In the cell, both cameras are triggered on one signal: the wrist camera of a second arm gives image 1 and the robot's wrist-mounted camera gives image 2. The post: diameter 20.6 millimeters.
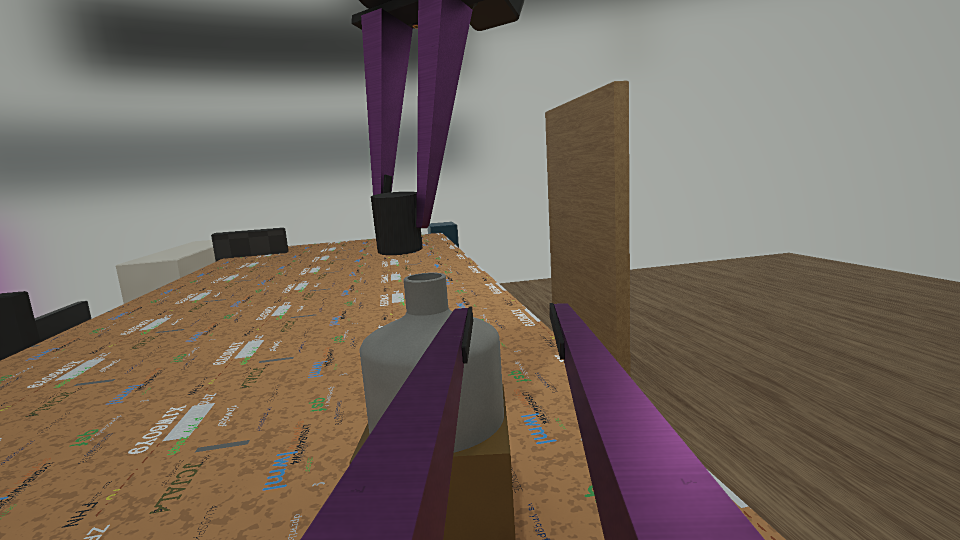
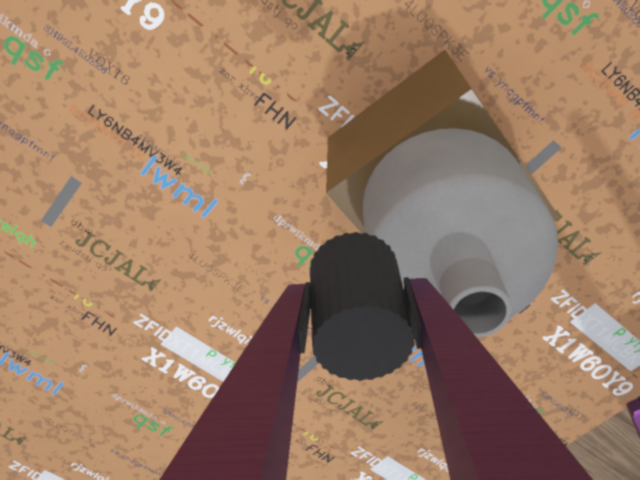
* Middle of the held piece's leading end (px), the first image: (400, 249)
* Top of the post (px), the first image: (424, 276)
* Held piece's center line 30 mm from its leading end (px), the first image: (394, 197)
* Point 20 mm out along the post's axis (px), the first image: (421, 235)
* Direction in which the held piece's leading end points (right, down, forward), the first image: [0.06, 0.96, 0.28]
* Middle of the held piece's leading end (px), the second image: (353, 268)
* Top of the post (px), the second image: (479, 313)
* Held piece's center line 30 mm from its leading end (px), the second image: (362, 341)
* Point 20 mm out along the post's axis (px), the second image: (493, 355)
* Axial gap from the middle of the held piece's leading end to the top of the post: 7.9 mm
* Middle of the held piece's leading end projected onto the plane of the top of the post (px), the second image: (352, 253)
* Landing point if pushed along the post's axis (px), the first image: (401, 263)
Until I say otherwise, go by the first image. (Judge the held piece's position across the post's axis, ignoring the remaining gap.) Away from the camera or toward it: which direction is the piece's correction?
Toward the camera.
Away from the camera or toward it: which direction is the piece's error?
Away from the camera.
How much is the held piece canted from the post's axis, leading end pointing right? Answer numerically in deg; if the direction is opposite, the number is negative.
1
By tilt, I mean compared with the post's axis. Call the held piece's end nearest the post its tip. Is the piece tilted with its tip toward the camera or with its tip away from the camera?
It's tilted 5° with its tip away from the camera.
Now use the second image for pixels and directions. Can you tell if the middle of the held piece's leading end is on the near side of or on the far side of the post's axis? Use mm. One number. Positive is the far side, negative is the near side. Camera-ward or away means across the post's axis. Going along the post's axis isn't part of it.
-31.0
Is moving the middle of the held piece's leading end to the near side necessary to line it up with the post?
No
